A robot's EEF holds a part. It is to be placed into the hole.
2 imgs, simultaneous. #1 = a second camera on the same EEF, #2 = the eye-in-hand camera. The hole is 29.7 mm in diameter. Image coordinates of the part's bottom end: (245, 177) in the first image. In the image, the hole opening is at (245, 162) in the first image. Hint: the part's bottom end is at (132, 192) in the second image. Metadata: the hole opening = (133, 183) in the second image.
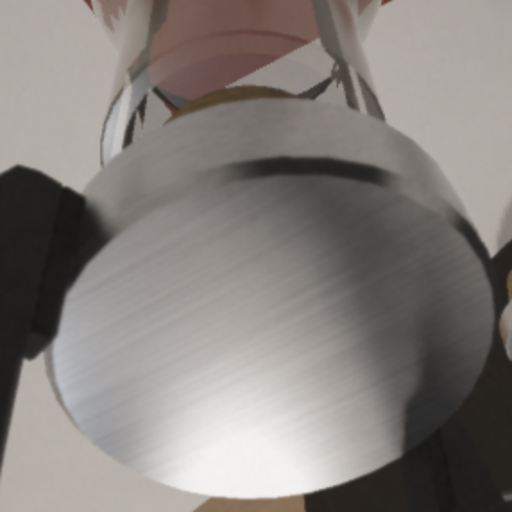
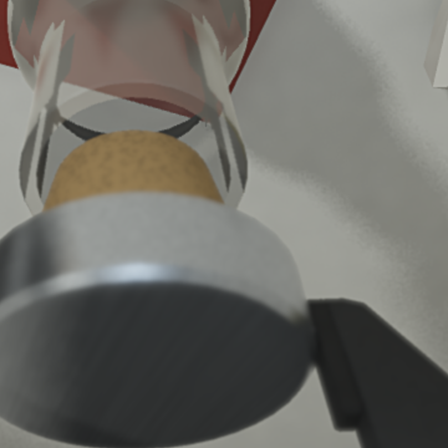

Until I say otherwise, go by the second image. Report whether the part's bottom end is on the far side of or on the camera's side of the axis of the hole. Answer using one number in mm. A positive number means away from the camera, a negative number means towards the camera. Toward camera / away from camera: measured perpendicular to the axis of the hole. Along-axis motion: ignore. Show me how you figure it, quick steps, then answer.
The second image: leading end at (132, 192), hole at (133, 183)
The first image: leading end at (245, 177), hole at (245, 162)
Let g be the gap along the axis, d the offset away from the second image's camera, and s the offset to the right in the second image
s ≈ -0.2 mm
In the second image it looks 1.4 mm out along the axis: 0.6 g + 0.8 d = 1.4
In the first image it looks 1.7 mm out along the axis: 0.59 g - 0.61 d - 0.54 s = 1.7
Solving: g = 2.5 mm, d = -0.2 mm
Answer: -0.2
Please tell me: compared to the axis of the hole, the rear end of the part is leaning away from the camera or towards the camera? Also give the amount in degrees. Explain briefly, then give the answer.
Leading end at (132, 192)
30 mm back along its center line: (139, 372)
If it were straight, that would be at (137, 355)
The difference has a component of 18.1 px away from the camera
At about 5.28 px/mm, that's 18.1 / 5.28 = 3.4 mm
Its rear end leans asin(3.4 / 30) = 7° that way, so its leading end points towards the camera
Answer: away, 7 degrees
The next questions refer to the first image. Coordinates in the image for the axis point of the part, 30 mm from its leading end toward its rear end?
(277, 356)
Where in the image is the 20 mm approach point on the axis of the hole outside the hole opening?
(250, 279)
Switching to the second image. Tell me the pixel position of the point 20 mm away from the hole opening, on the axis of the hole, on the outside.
(136, 277)
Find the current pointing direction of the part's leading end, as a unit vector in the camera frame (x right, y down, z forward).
[-0.02, -0.74, 0.68]
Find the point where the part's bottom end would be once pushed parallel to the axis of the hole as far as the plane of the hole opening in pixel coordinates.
(132, 182)
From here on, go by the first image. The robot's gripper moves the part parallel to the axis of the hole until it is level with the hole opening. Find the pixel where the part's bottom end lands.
(245, 164)
